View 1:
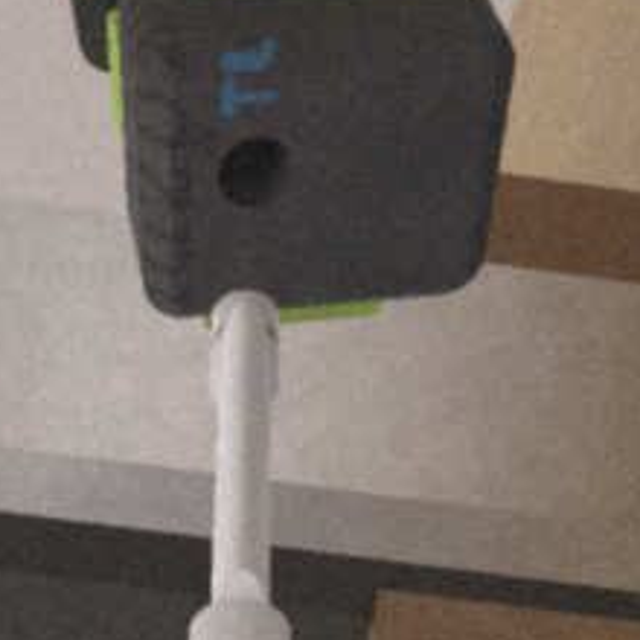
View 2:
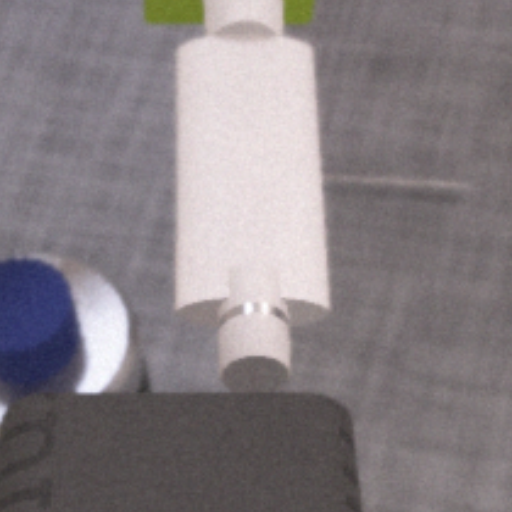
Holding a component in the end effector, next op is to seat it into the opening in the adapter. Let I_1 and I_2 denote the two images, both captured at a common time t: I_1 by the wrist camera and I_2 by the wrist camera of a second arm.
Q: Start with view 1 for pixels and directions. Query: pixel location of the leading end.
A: [245, 317]

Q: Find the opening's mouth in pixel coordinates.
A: [256, 173]

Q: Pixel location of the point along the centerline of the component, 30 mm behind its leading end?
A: [241, 554]

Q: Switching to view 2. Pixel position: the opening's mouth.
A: [141, 459]

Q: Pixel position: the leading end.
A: [255, 376]

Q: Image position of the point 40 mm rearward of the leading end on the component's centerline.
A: [244, 39]

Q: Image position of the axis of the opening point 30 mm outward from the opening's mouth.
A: [146, 224]

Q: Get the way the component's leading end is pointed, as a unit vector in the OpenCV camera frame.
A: [0.00, 0.89, -0.45]

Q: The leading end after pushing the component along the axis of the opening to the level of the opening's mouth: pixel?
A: [258, 442]

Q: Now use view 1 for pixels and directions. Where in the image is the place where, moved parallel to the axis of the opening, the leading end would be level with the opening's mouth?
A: [232, 267]

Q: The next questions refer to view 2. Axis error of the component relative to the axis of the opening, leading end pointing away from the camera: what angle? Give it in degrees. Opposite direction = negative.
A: 10

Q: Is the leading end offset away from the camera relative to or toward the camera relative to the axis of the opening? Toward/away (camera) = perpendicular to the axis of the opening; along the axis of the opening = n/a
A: toward

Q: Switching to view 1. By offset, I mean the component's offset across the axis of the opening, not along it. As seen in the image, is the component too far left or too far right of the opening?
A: Too far left

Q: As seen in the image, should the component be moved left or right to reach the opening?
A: Right
